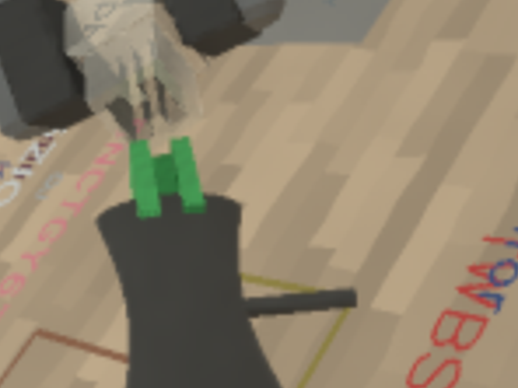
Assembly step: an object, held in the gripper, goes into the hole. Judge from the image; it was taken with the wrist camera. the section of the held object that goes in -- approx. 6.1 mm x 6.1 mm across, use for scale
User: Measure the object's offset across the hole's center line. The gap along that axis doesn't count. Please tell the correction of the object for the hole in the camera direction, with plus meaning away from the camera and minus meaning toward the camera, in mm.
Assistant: -1.4 mm
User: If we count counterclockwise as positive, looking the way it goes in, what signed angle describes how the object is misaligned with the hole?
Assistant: -33°
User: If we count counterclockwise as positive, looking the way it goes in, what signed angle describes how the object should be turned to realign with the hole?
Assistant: 33°
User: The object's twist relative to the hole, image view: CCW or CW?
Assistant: CW
